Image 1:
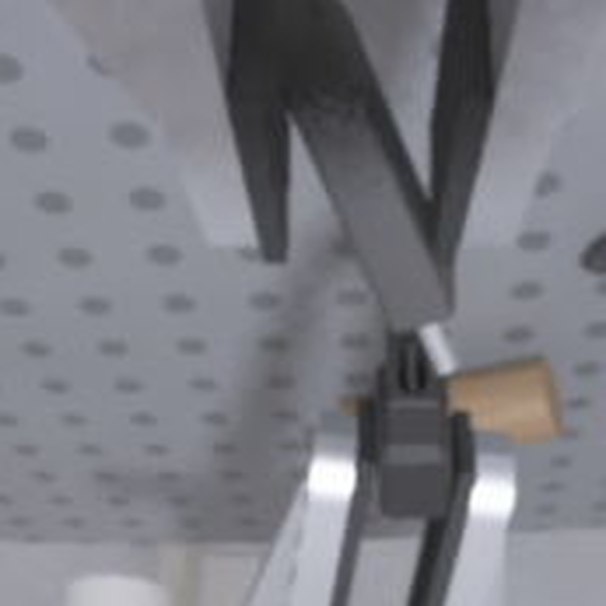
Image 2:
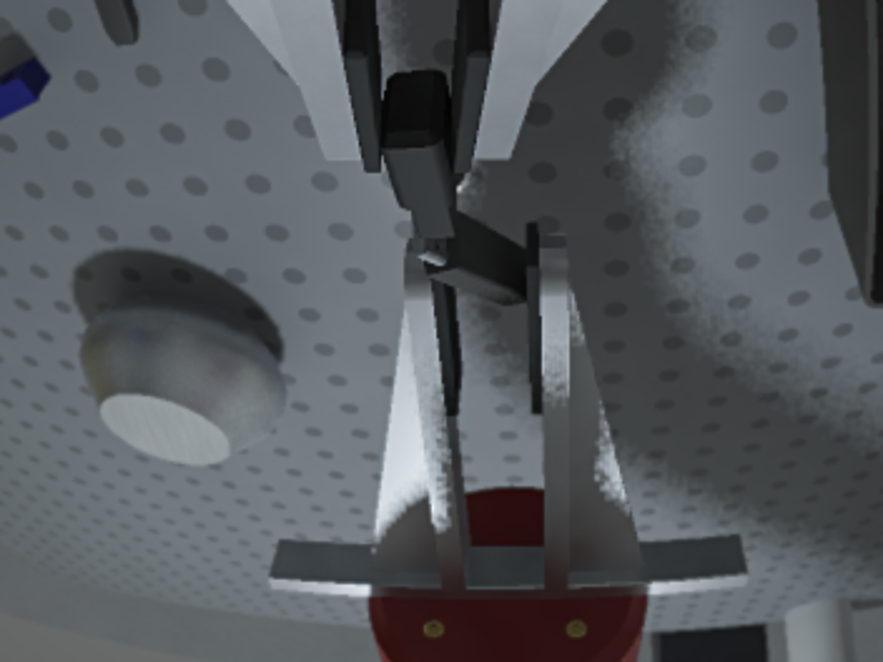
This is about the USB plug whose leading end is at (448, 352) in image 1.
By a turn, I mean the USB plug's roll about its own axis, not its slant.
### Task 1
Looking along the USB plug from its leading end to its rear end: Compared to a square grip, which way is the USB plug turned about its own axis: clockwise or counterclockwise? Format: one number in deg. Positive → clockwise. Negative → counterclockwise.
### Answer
-4
